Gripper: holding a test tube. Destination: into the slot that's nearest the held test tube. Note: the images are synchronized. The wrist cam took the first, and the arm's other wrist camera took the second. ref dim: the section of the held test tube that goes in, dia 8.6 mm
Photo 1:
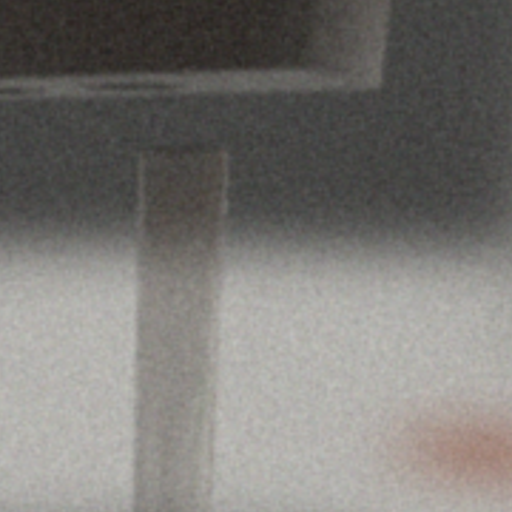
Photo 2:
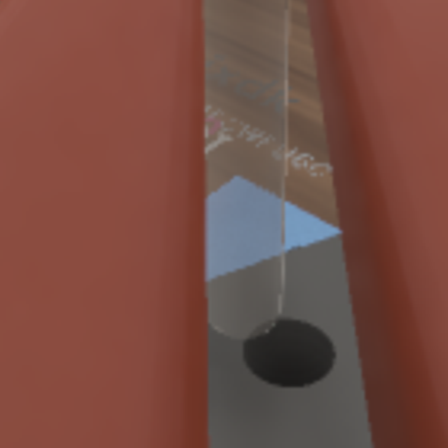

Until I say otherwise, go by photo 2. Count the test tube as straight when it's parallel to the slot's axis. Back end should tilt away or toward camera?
away

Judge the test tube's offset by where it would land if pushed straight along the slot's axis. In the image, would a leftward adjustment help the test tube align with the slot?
No

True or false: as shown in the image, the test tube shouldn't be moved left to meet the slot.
True

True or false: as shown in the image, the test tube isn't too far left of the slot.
False
